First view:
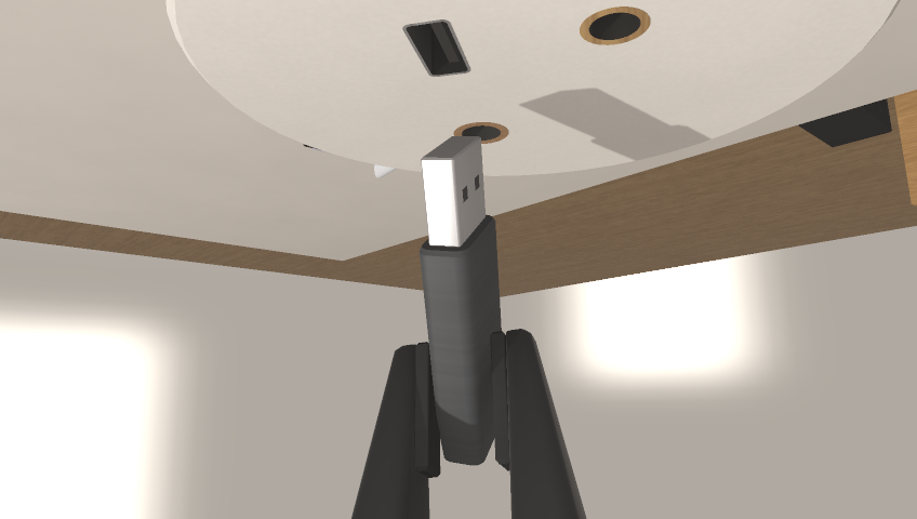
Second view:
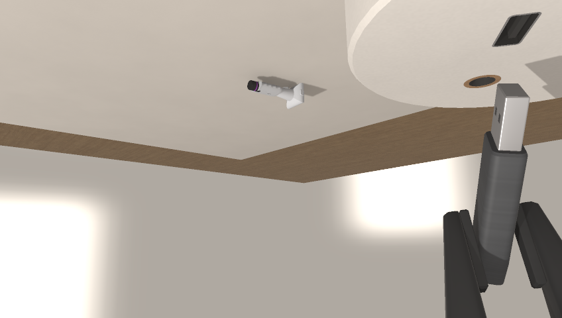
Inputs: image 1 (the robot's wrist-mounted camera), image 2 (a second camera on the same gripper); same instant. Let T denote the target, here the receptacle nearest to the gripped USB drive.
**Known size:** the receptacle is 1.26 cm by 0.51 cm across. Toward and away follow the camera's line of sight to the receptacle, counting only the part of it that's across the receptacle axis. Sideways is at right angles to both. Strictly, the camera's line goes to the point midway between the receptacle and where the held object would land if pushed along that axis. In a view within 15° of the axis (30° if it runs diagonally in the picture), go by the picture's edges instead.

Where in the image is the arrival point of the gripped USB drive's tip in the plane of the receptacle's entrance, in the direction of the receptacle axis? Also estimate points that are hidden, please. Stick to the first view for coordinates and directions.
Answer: (451, 73)
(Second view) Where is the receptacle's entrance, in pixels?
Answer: (514, 30)
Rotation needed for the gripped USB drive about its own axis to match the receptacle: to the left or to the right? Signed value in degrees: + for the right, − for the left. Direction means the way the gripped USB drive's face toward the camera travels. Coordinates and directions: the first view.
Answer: 7.0
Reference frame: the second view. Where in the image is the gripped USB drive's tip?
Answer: (512, 89)
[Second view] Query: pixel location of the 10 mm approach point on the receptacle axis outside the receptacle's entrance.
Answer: (521, 76)
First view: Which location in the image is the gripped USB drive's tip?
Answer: (452, 146)
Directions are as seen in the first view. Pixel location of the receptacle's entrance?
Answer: (438, 50)
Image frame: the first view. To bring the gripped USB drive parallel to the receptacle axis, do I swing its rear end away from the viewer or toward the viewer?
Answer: toward
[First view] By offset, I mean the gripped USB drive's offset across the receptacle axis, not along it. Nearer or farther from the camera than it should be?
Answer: farther
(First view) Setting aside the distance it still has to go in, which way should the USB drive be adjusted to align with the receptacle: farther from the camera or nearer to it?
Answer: Nearer
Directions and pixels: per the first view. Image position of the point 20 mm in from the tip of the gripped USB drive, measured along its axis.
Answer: (462, 283)
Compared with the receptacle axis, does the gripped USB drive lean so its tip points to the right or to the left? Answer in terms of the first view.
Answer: left
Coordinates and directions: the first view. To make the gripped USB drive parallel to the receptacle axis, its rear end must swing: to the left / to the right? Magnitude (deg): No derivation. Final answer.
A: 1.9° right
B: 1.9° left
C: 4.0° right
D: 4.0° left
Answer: D
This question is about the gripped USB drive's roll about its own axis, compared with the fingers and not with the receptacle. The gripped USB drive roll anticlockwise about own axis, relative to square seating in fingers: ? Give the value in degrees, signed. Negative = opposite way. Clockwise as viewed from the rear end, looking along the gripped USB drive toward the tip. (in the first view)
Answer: 8.2
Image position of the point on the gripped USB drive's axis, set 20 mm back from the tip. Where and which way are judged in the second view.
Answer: (500, 173)
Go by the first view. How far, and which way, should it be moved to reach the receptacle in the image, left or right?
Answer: 1.6 mm left
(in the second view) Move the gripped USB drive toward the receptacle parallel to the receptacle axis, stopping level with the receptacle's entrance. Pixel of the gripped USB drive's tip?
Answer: (506, 44)
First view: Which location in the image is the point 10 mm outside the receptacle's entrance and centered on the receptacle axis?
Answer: (439, 124)
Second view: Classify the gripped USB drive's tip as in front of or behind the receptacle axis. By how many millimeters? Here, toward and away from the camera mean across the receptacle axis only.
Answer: behind, 5.9 mm
